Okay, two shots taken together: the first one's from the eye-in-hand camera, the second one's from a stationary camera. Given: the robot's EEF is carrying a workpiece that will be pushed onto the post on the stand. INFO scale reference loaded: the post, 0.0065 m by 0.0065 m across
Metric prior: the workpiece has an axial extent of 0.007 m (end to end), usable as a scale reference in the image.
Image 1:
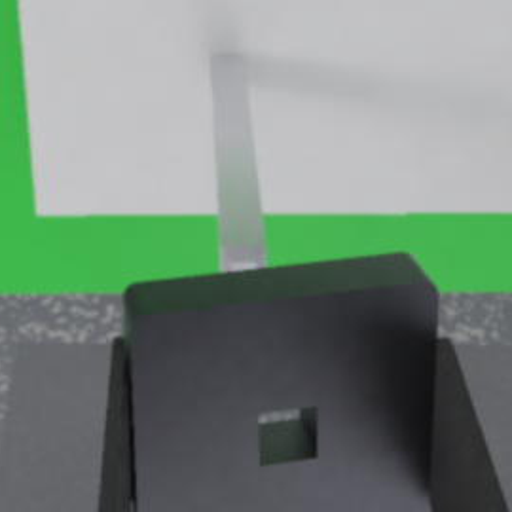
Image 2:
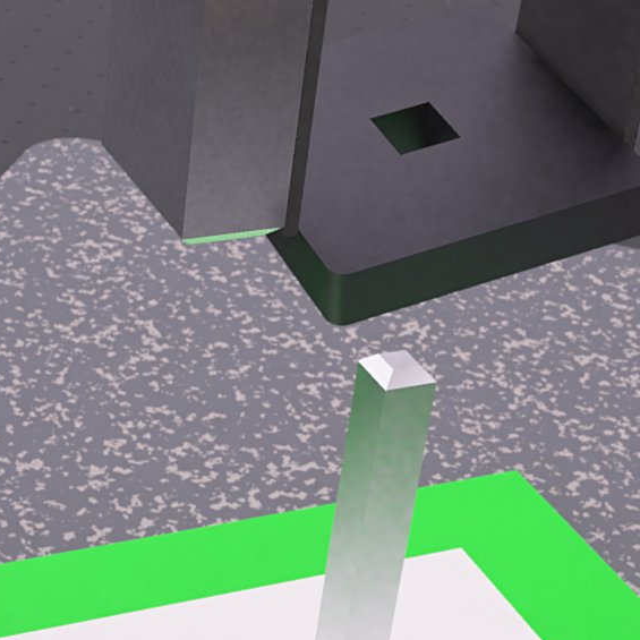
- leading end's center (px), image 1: [272, 397]
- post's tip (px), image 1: [244, 272]
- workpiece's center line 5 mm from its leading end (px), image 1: [283, 424]
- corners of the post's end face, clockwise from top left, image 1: [232, 262], [256, 262], [256, 281], [232, 281]
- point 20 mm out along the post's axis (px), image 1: [253, 378]
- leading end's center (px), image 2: [411, 181]
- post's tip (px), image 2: [399, 359]
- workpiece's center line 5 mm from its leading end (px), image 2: [413, 143]
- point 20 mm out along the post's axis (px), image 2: [425, 202]
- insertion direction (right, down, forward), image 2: [-0.05, 0.86, 0.51]
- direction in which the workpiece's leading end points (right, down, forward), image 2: [0.08, 0.74, 0.67]
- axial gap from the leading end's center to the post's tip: 0.0228 m
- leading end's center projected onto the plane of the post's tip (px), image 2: [381, 361]
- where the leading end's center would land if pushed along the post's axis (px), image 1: [259, 272]

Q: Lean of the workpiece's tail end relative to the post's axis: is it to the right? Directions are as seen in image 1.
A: yes

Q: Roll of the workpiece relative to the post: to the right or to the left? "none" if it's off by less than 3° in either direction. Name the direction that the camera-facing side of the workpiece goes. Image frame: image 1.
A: none

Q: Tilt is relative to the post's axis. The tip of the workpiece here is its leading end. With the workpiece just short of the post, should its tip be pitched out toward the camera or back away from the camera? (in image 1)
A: Out toward the camera

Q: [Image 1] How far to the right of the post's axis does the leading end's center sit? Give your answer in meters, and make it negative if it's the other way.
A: 0.0021

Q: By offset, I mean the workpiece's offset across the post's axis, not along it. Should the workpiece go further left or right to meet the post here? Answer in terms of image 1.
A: left
